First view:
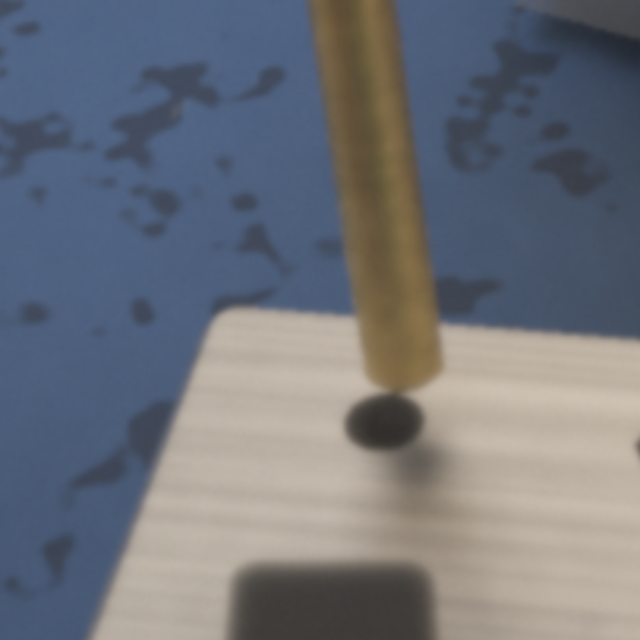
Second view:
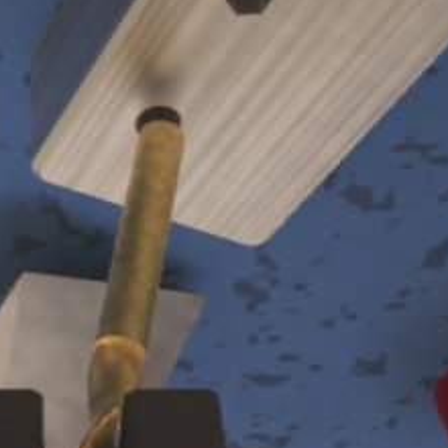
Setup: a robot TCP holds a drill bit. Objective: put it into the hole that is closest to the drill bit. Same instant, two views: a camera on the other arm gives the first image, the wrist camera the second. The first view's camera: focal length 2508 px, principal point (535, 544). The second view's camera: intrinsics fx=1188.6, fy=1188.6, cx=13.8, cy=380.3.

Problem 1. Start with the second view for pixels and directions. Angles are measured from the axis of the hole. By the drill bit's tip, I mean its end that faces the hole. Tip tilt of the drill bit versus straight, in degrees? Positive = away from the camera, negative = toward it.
+3°

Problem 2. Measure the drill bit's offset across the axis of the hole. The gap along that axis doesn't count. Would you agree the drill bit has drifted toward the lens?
Yes

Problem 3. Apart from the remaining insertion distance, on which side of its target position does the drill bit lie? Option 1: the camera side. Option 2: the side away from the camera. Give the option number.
1

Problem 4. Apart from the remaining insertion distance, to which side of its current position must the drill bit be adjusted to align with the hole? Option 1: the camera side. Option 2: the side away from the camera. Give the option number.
2

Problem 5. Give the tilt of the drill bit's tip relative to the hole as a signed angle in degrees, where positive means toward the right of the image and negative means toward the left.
+11°

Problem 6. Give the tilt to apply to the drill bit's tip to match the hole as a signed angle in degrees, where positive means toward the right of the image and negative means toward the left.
-11°
